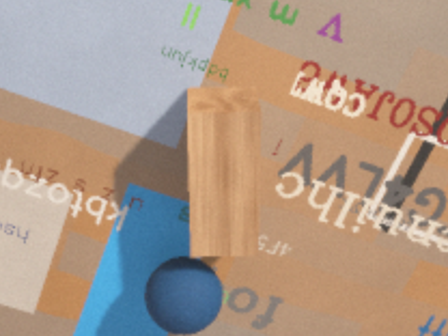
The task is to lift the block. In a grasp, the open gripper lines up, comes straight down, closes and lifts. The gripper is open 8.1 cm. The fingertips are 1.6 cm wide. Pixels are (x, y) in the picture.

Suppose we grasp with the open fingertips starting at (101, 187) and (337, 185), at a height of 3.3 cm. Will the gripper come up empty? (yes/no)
yes
